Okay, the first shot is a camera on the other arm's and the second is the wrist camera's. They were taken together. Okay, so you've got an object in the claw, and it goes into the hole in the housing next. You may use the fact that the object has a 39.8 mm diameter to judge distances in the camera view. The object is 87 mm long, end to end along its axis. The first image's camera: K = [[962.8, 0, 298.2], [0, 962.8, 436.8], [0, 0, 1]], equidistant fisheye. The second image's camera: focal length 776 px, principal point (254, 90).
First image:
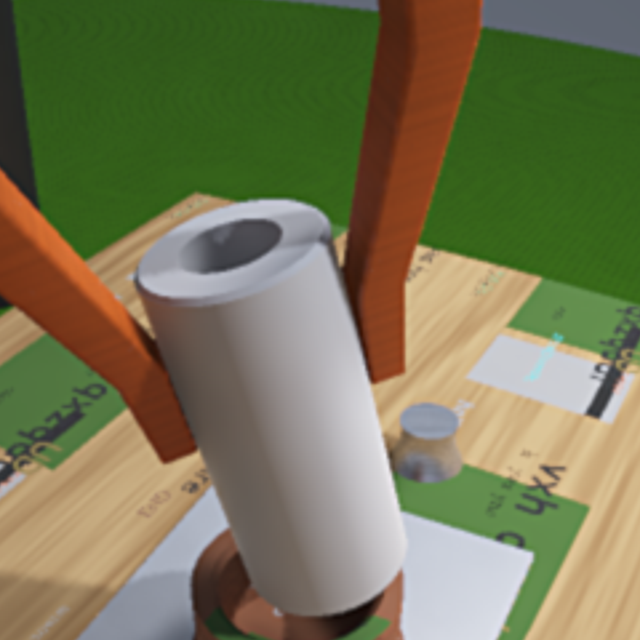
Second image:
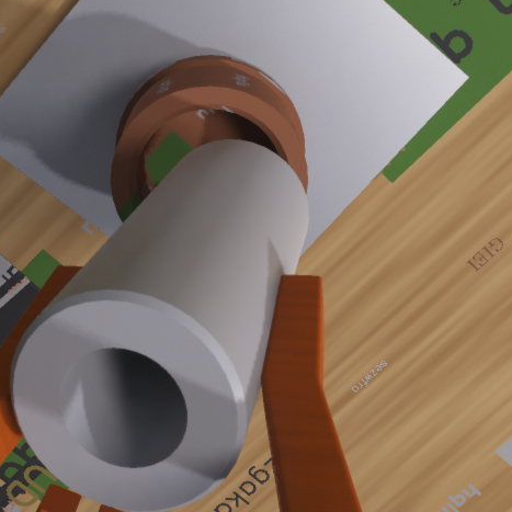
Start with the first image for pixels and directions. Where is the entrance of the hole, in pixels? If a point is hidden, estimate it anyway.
(297, 580)

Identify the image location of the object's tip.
(326, 553)

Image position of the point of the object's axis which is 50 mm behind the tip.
(276, 394)

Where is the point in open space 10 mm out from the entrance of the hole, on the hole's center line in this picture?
(296, 552)

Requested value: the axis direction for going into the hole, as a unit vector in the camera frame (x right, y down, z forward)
[0.01, 0.79, 0.61]

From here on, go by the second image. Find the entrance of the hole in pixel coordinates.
(209, 181)

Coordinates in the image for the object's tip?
(234, 211)

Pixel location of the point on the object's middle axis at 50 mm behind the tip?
(184, 299)

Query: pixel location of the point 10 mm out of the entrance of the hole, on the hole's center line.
(209, 195)

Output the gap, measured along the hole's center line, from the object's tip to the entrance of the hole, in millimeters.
11.7 mm

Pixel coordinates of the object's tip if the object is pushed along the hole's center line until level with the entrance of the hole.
(234, 194)

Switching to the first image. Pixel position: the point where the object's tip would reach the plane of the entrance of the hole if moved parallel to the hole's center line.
(326, 586)

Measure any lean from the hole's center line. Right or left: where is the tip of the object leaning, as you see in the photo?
right

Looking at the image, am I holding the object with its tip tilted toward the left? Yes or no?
No

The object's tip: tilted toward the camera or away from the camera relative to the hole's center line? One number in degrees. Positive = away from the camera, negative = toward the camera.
1.3

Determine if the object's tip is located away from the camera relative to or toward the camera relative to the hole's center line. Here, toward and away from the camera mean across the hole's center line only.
toward

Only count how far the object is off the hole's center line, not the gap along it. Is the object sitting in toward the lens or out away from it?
in

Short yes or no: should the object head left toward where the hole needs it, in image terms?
Yes

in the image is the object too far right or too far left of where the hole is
too far right

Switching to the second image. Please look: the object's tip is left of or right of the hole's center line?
right

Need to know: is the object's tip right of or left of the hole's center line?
right
